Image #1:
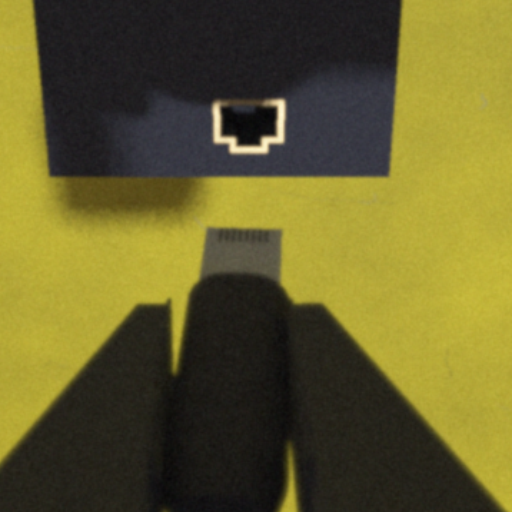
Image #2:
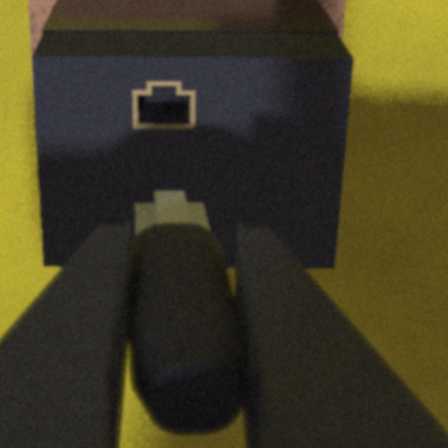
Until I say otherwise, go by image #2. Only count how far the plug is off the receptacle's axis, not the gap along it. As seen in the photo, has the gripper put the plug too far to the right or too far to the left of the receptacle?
It has put it too far to the right.
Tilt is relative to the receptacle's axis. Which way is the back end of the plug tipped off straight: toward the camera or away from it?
The back end is tipped toward the camera.
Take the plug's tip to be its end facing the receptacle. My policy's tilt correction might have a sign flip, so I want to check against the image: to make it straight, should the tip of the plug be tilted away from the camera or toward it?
The tip should be tilted toward the camera.
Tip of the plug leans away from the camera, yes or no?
Yes
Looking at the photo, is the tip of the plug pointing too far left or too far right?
It's pointing too far left.
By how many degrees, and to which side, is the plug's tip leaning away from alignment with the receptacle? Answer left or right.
3 degrees, left
